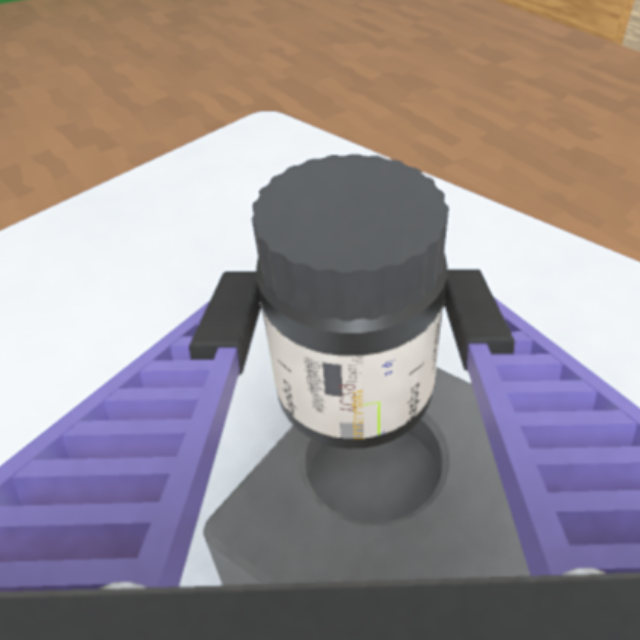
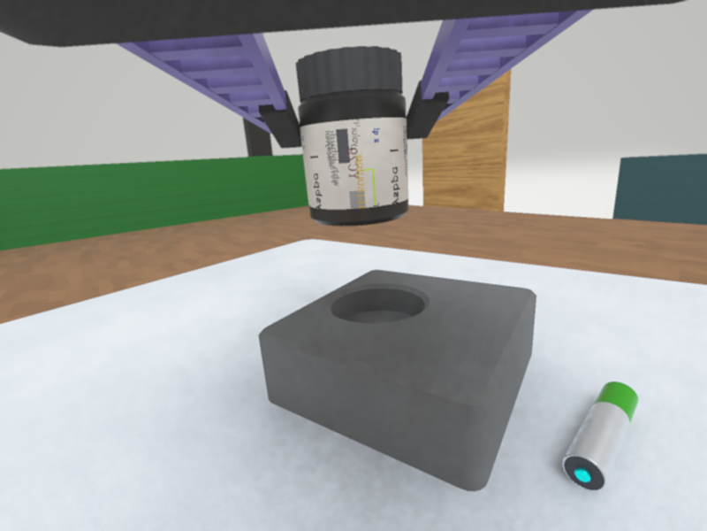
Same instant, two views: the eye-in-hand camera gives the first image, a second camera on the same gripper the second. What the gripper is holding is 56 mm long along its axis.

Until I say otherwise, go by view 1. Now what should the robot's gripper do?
Tilt the grasped part's back end 2° away from the camera, pivoting on its lower end. Shift the grasped part 5 mm right and 5 mm away from the camera. Then guide it straight in.
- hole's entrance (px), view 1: [374, 453]
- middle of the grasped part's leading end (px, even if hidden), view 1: [355, 385]
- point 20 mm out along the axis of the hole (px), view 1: [375, 414]
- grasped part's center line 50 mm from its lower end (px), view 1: [351, 229]
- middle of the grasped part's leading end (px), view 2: [359, 216]
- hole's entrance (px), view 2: [377, 300]
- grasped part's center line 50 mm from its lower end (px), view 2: [349, 78]
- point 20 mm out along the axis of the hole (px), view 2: [374, 257]
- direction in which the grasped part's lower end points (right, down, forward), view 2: [0.08, 0.95, 0.31]
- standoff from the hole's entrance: 39 mm
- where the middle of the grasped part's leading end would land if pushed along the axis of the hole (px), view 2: [365, 305]
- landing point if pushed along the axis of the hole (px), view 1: [356, 468]
